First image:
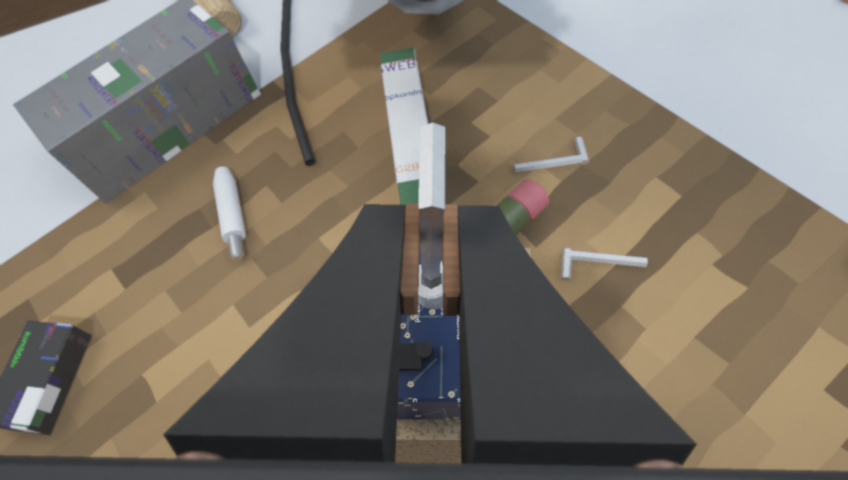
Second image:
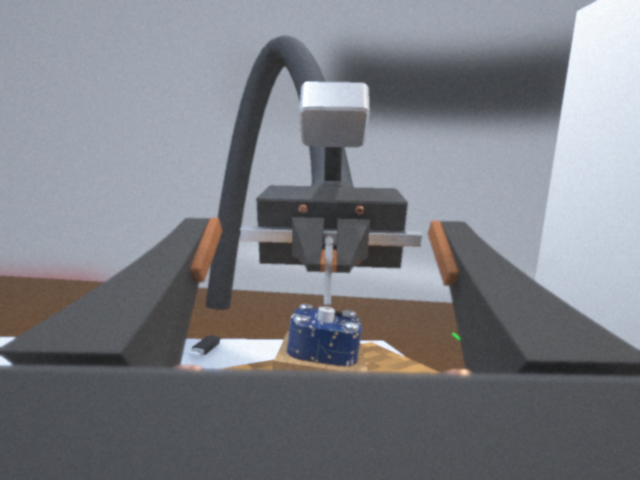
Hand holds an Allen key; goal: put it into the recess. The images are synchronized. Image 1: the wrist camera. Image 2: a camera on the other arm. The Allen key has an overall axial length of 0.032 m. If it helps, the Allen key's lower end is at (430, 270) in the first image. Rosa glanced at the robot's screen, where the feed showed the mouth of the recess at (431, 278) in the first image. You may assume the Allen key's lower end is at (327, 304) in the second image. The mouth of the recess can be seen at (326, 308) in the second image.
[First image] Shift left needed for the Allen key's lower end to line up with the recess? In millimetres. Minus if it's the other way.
0.2
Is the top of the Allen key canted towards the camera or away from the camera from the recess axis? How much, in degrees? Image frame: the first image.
towards, 8°
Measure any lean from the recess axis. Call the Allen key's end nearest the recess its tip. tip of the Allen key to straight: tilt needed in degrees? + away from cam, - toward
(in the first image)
-8°
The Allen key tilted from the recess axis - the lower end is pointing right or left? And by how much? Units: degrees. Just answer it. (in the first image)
left, 4°
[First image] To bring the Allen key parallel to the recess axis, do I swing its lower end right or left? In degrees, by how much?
right, 4°
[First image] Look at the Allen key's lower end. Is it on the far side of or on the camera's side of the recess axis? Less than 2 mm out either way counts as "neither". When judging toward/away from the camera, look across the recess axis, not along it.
neither
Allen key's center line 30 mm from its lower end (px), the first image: (431, 199)
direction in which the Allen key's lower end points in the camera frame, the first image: [0.01, 0.37, 0.93]
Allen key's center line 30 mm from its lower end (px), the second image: (329, 242)
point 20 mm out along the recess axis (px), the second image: (332, 268)
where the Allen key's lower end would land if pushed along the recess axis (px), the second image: (326, 309)
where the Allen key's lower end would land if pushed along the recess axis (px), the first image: (431, 275)
